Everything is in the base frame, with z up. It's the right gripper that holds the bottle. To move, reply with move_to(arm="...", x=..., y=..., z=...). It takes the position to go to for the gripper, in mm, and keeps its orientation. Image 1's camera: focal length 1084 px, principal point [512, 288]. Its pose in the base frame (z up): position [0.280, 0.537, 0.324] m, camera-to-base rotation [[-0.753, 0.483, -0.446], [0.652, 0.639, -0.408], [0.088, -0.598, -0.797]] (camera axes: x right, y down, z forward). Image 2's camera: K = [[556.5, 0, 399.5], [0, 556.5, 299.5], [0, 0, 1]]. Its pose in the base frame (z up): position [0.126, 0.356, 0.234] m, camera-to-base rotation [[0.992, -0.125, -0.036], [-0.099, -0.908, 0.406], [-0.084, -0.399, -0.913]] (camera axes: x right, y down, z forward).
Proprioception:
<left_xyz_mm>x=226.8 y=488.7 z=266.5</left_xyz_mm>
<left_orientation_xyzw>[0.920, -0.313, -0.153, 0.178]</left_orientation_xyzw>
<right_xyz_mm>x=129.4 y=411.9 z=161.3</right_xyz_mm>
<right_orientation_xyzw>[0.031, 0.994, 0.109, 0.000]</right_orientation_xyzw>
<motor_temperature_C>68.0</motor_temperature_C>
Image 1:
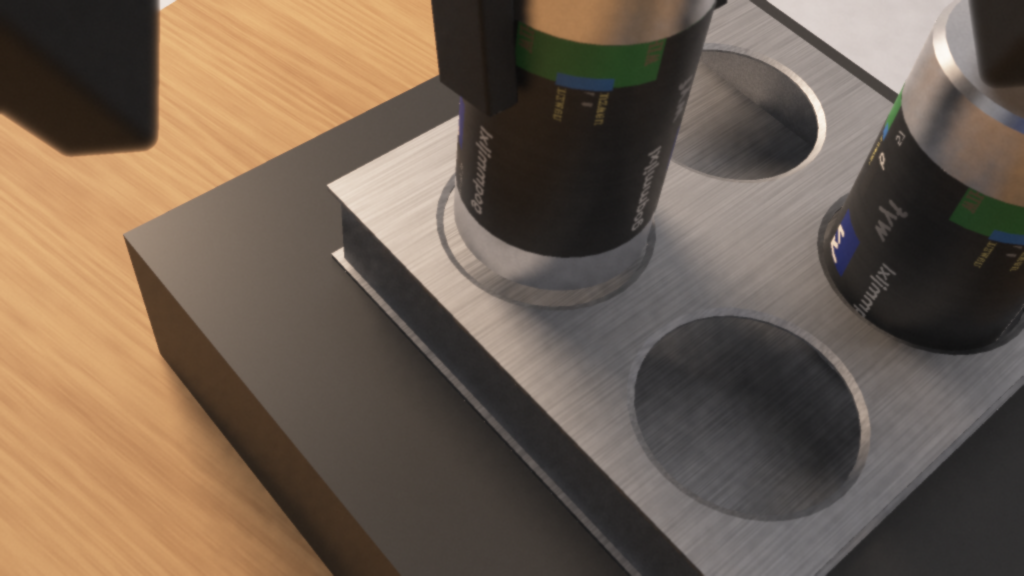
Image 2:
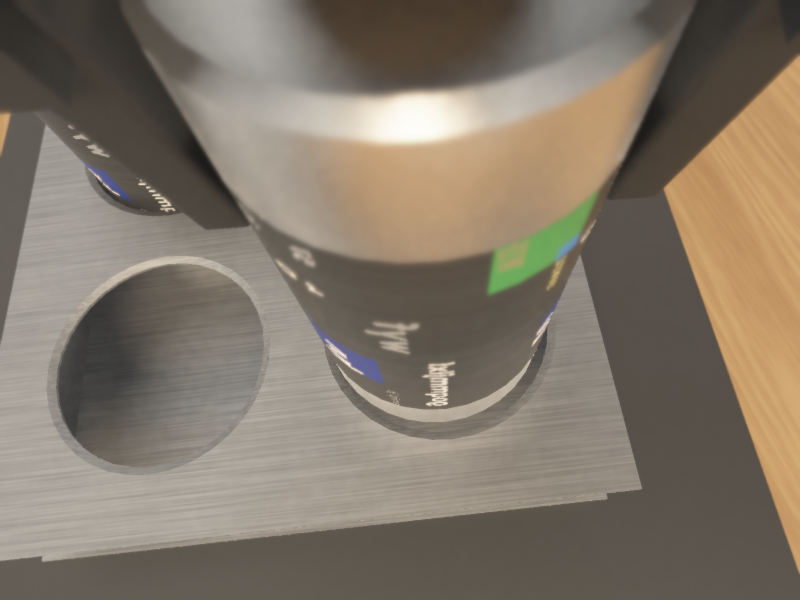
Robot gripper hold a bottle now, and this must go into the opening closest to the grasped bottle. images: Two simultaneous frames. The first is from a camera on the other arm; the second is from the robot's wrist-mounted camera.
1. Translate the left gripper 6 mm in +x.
move_to(arm="left", x=232.8, y=488.7, z=266.5)

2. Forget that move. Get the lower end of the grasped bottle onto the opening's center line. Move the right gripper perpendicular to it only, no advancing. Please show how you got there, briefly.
Now at x=129.4 y=411.9 z=161.3
Move by x=1.3 y=-0.2 z=0.0
x: 129.4 + 1.3 = 130.7
y: 411.9 - 0.2 = 411.7
z: 161.3 + 0.0 = 161.3
Answer: move_to(arm="right", x=130.7, y=411.7, z=161.3)
